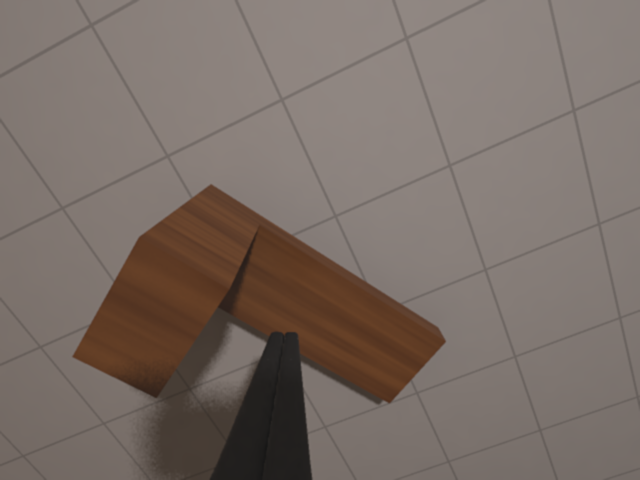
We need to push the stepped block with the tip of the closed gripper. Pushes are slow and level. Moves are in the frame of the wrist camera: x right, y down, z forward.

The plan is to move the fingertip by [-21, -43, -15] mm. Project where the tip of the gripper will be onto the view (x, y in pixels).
[216, 231]

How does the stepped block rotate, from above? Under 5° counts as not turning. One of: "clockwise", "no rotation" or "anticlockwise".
anticlockwise

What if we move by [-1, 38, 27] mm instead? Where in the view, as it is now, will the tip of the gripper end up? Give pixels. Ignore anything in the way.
[287, 415]

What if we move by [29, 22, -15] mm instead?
[367, 426]

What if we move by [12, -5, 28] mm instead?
[316, 320]

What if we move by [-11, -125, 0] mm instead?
[255, 15]
